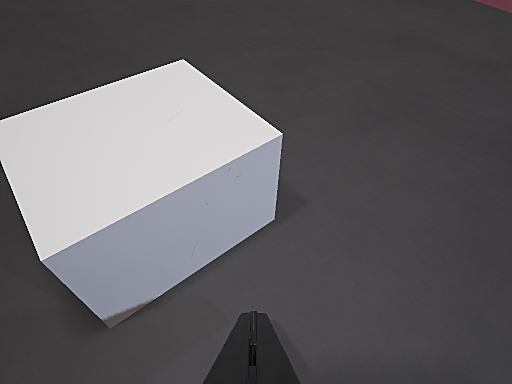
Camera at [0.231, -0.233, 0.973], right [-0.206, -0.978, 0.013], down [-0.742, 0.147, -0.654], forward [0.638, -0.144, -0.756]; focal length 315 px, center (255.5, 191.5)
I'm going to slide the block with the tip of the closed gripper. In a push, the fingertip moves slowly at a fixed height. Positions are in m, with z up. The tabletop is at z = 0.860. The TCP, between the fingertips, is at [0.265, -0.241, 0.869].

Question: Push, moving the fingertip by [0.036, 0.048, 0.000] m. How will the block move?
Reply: It slides, and turns clockwise by about 25° (seen from above).

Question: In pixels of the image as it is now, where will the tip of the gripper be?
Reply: [106, 251]

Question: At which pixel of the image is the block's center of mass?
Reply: [150, 178]

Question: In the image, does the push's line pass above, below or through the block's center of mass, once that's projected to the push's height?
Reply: Below it
